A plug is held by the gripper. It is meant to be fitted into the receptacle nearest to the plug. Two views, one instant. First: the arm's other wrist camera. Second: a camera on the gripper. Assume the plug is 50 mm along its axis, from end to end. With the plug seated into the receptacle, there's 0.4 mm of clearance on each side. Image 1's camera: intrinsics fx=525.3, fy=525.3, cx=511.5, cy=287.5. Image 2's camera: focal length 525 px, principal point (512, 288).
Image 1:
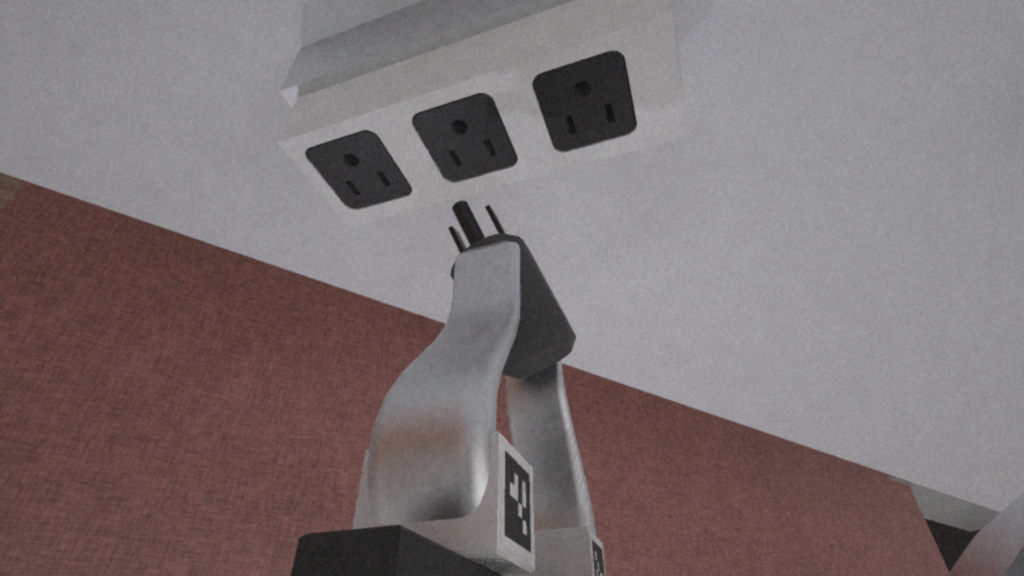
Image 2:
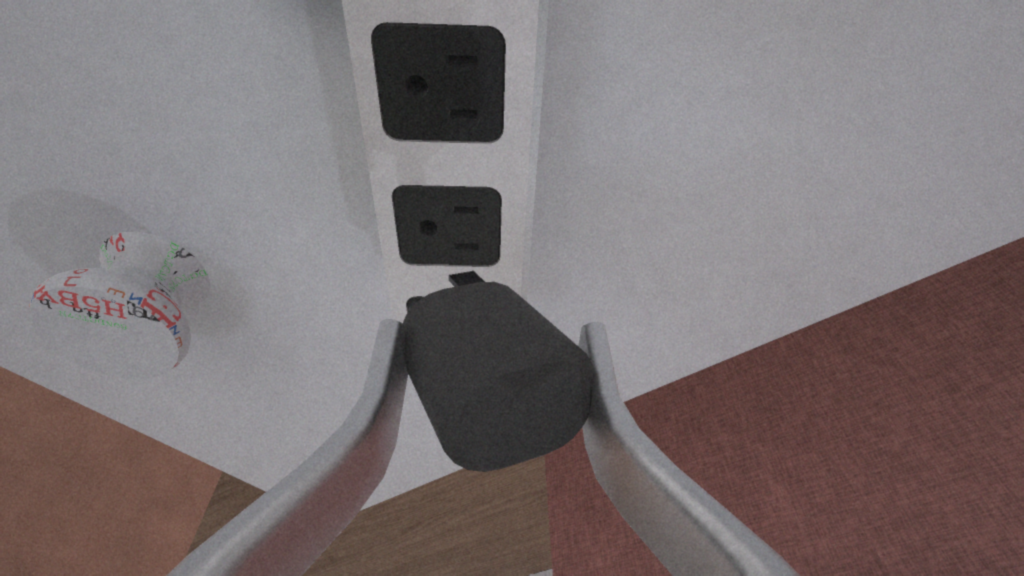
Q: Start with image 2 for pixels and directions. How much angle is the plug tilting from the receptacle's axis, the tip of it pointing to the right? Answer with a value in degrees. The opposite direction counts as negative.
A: -18.2

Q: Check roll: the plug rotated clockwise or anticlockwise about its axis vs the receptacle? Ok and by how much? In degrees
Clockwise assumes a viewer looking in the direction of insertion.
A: 0.0°

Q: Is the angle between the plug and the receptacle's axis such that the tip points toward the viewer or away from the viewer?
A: Away

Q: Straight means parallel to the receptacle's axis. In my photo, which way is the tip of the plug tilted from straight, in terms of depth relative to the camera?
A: Away from the camera

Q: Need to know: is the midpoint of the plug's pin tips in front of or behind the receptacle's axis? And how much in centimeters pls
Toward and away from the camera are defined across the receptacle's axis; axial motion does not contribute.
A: In front, 0.14 cm
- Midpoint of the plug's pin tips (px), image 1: (465, 212)
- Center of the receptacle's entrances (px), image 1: (466, 141)
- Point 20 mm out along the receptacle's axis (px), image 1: (463, 181)
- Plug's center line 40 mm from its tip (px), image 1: (525, 330)
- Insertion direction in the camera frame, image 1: [0.00, -0.79, 0.61]
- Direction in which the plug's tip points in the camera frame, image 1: [-0.43, -0.83, 0.35]
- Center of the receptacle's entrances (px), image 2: (448, 228)
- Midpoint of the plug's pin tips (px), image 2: (442, 303)
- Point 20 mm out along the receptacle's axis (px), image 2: (442, 272)
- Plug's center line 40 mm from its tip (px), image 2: (505, 385)
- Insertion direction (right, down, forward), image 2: [-0.02, -0.66, 0.75]
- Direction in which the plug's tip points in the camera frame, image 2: [-0.39, -0.33, 0.86]
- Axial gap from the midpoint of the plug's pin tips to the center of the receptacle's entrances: 3.32 cm
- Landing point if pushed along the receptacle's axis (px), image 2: (452, 225)
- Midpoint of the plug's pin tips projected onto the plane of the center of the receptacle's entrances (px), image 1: (471, 142)

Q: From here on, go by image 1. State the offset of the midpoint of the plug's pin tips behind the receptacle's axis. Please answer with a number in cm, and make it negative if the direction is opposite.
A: +0.04
